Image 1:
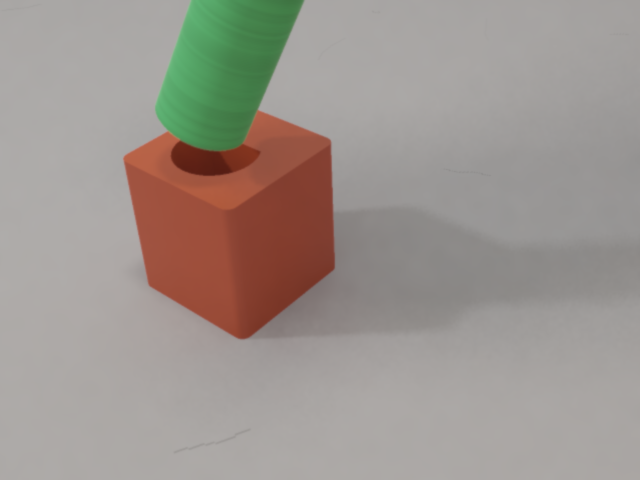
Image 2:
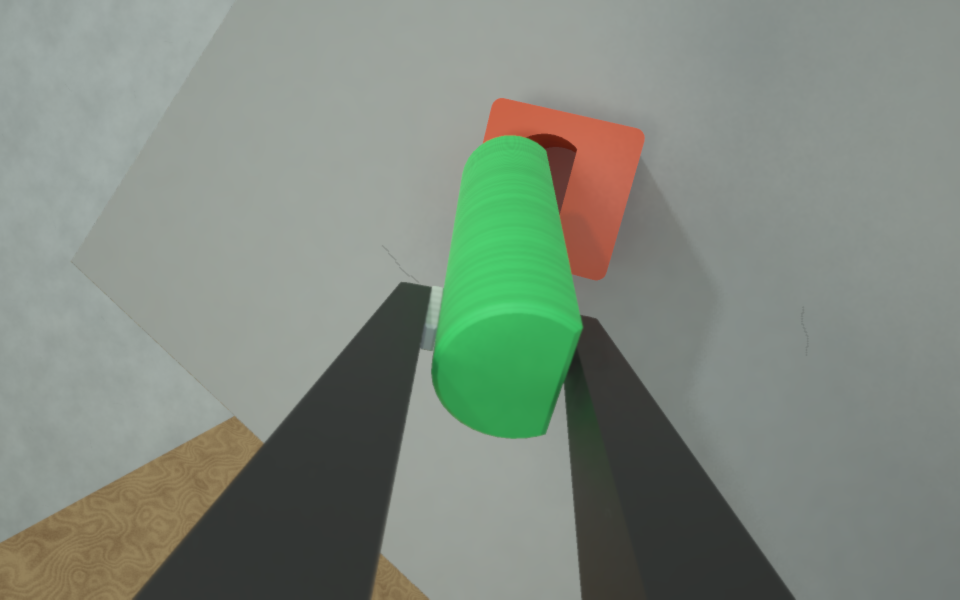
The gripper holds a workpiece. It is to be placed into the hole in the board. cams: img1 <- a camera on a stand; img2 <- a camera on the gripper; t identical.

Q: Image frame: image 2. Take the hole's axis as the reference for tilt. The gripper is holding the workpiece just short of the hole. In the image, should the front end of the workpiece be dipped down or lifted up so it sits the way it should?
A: down
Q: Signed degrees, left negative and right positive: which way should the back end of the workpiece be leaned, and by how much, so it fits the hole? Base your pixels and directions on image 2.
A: -9°
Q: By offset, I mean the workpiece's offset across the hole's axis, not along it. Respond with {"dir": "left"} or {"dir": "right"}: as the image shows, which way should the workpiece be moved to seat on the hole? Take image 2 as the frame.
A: {"dir": "right"}
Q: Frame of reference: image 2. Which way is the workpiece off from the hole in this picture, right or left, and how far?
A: Left, 8 mm
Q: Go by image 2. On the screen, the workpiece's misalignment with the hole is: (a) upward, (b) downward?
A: (b) downward
